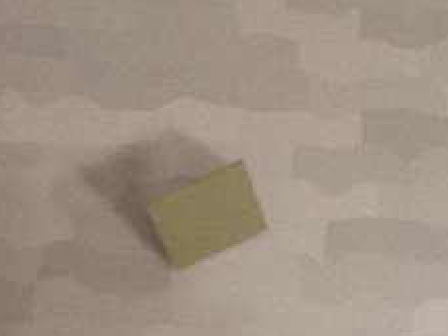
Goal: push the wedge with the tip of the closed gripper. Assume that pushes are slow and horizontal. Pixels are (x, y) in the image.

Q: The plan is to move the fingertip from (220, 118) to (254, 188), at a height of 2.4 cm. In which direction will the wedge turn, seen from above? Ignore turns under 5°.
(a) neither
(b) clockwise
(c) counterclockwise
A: b
